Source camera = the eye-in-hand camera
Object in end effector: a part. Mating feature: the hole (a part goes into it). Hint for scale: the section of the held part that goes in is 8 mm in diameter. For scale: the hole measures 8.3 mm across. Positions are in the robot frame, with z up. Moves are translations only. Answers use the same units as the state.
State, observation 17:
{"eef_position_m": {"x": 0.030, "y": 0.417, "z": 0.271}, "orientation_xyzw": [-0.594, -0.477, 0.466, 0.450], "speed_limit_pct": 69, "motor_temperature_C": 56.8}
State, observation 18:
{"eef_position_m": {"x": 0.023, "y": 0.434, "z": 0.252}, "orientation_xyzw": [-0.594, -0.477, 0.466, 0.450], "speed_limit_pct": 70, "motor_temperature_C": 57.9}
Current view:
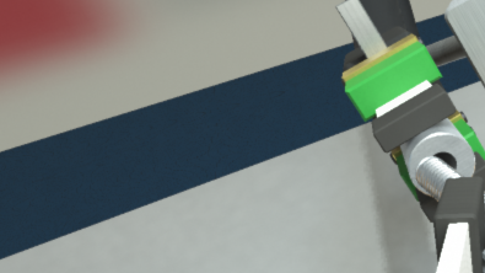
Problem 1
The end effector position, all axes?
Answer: {"x": 0.023, "y": 0.434, "z": 0.252}
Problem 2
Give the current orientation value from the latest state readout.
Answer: [-0.594, -0.477, 0.466, 0.450]
